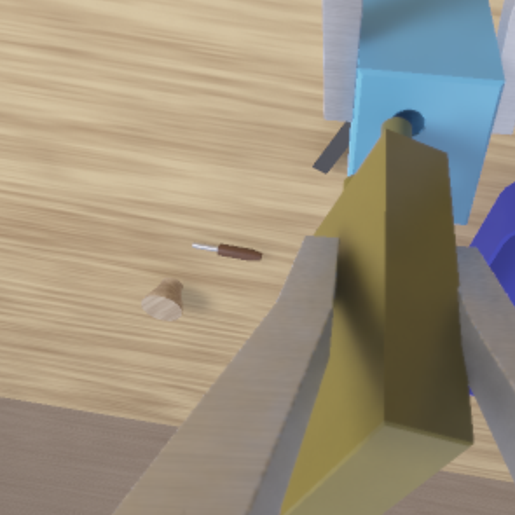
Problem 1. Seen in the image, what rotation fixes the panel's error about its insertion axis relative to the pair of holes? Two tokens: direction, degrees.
anticlockwise 22

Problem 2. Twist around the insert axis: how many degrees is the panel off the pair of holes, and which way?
22°, clockwise

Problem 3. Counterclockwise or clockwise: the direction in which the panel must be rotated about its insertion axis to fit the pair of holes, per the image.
counterclockwise

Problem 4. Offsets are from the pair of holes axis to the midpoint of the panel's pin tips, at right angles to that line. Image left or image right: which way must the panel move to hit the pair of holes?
Image right

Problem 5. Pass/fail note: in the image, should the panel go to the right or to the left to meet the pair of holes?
To the right

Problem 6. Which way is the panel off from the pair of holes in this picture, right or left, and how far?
Left, 6 mm

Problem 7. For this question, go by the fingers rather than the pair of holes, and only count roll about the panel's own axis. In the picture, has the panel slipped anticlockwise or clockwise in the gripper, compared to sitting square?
clockwise
